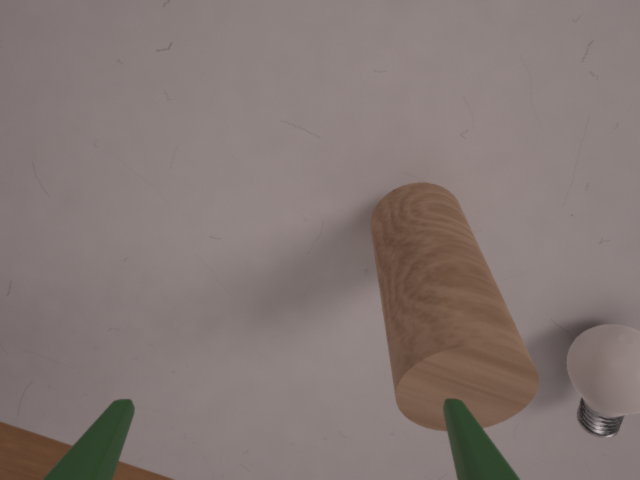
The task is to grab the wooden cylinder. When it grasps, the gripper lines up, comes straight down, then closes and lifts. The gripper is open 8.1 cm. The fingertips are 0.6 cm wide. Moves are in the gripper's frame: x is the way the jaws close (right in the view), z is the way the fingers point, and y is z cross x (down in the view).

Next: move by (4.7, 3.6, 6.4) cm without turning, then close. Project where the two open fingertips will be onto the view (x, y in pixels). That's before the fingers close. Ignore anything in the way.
(318, 322) and (511, 321)

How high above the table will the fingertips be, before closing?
7.2 cm

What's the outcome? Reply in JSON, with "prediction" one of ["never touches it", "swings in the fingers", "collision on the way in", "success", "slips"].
{"prediction": "success"}
